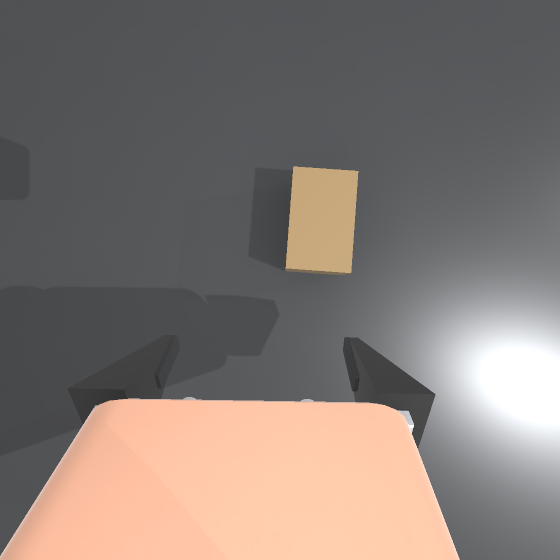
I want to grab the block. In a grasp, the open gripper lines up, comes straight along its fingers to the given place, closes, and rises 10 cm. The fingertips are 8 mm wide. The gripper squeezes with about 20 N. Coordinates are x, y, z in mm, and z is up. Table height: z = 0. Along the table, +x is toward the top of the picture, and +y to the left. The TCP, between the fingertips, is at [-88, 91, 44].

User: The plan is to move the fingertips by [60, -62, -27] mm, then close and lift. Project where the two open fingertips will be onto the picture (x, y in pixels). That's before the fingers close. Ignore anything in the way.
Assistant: [312, 219] and [450, 220]

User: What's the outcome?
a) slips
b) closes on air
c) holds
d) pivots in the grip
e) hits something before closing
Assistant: e
